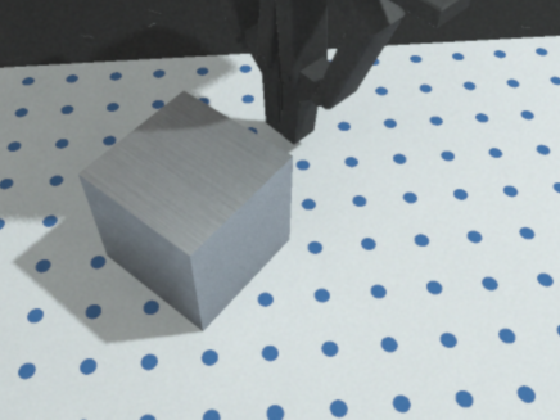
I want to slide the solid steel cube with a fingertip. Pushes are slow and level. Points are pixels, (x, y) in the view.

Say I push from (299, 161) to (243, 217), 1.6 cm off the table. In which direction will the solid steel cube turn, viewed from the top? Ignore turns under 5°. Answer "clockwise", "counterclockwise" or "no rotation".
clockwise
